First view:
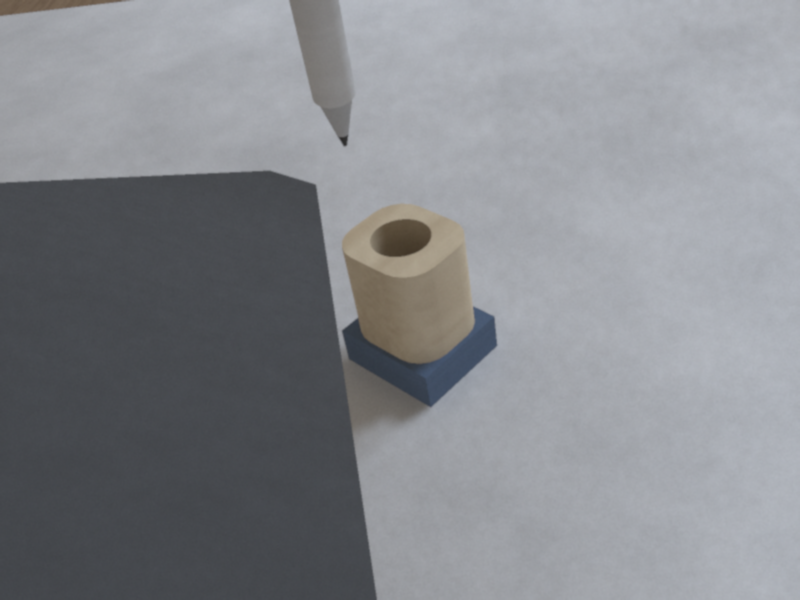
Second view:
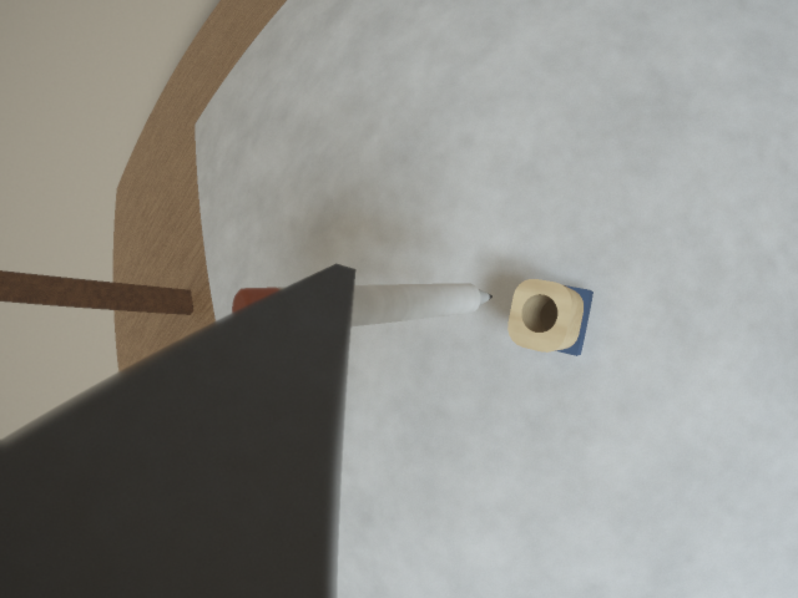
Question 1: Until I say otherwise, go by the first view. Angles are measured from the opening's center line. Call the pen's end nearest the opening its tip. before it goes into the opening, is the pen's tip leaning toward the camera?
no
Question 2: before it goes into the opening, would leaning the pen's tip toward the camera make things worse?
no
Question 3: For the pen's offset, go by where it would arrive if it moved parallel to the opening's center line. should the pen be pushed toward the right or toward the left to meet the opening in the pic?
toward the right
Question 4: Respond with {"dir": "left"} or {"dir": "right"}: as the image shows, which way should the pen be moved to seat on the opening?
{"dir": "right"}
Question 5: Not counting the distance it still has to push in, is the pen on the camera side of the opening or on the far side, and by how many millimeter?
On the camera side, 4.0 mm.
